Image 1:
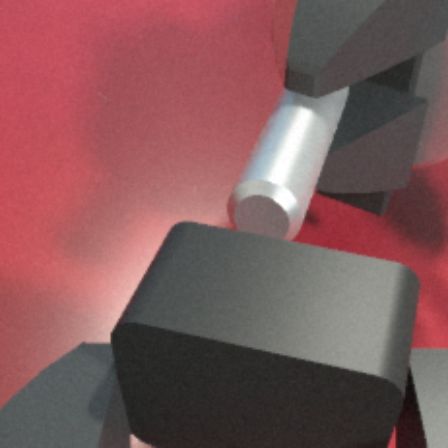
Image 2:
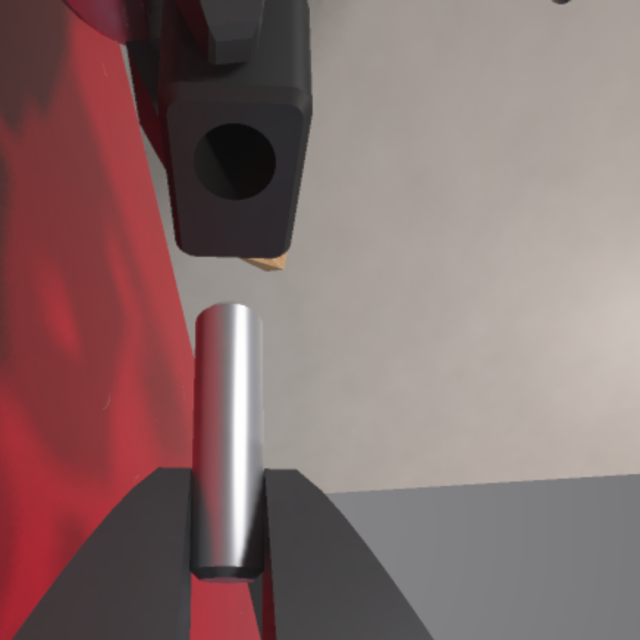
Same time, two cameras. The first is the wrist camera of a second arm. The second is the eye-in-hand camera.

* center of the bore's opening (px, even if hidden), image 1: (326, 312)
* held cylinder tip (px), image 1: (261, 220)
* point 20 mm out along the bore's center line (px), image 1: (345, 242)
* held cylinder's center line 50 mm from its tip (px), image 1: (312, 102)
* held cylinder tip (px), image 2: (229, 317)
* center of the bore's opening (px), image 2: (234, 164)
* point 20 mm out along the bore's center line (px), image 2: (234, 250)
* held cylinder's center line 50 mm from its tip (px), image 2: (227, 533)
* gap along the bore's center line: 22.8 mm
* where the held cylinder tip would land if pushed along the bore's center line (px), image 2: (229, 231)
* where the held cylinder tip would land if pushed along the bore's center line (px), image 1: (229, 296)
